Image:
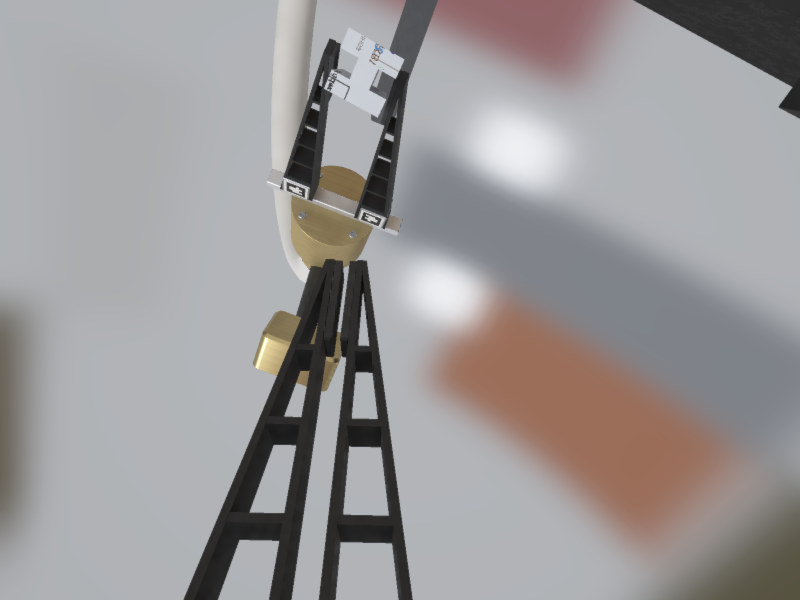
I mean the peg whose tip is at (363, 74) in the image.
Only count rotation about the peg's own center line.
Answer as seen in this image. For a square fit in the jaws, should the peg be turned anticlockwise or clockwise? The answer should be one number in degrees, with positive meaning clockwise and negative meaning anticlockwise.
-5.6
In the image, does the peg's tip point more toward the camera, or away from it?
Toward
